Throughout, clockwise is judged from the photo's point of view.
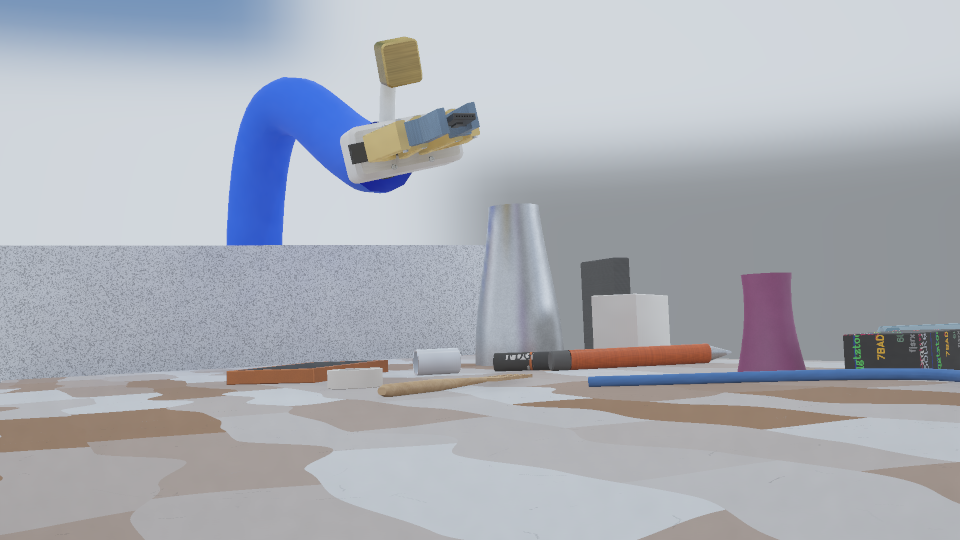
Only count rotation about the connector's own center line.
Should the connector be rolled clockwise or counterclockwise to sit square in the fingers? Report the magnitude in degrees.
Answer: 11° counterclockwise

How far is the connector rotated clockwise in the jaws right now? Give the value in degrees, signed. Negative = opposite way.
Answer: 11
